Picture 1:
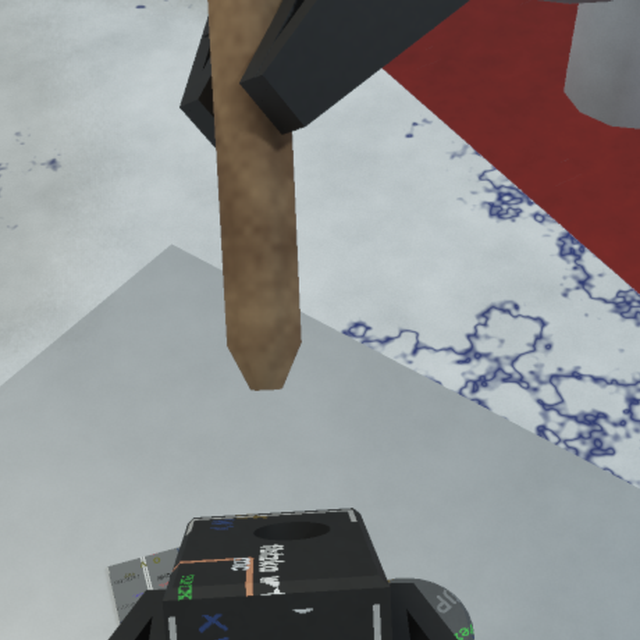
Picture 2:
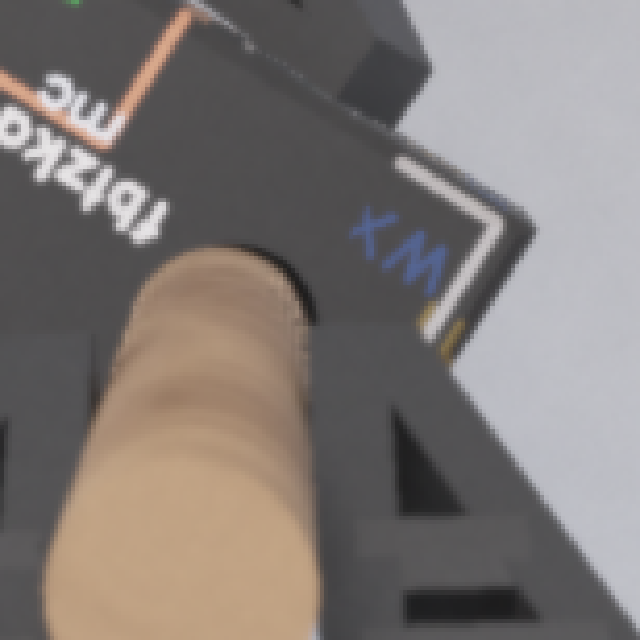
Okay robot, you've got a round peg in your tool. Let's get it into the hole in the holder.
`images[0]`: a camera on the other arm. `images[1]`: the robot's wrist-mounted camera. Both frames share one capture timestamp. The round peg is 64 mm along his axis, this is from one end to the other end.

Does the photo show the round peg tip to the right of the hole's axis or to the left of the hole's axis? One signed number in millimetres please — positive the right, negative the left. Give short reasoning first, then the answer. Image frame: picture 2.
Leading end at [219, 319], hole at [235, 326]
Gap along the axis ≈ 18.7 mm
Pushed straight in, it lands at [233, 283]
Its miss has a component of 1.3 px to the left
Scale that way ≈ 16.54 px/mm
Offset = 1.3 / 16.54 = 0.1 mm
So: -0.1
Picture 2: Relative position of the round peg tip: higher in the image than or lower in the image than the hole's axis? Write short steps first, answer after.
Leading end at [219, 319], hole at [235, 326]
Gap along the axis ≈ 18.7 mm
Pushed straight in, it lands at [233, 283]
Its miss has a component of 43.0 px toward the top of the picture
Scale that way ≈ 16.41 px/mm
Offset = 43.0 / 16.41 = 2.6 mm
So: Higher
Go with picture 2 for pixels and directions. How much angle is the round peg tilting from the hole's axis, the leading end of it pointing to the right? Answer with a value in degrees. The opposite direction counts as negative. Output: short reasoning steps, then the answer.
Leading end at [219, 319]
50 mm back along its center line: [193, 508]
If it were straight, that would be at [160, 471]
The difference has a component of 32.8 px to the right
At about 26.0 px/mm, that's 32.8 / 26.0 = 1.3 mm
Its back end leans asin(1.3 / 50) = 1° that way, so its leading end points to the left
So: -1
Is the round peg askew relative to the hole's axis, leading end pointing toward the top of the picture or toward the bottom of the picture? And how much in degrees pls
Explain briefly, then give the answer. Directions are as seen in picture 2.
Leading end at [219, 319]
50 mm back along its center line: [193, 508]
If it were straight, that would be at [160, 471]
The difference has a component of 37.2 px toward the bottom of the picture
At about 25.78 px/mm, that's 37.2 / 25.78 = 1.4 mm
Its back end leans asin(1.4 / 50) = 2° that way, so its leading end points toward the top of the picture
So: 2° up
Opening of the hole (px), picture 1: [292, 530]
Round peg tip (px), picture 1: [266, 389]
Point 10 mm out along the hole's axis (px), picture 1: [287, 455]
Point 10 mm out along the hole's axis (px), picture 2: [227, 347]
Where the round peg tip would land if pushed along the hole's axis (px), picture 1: [275, 534]
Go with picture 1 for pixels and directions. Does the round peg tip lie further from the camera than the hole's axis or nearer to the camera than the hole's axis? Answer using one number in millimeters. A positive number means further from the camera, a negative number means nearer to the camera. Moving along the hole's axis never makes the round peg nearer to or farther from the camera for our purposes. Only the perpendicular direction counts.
-1.5
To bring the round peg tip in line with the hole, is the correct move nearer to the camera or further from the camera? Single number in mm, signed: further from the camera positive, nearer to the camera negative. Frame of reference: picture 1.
1.5
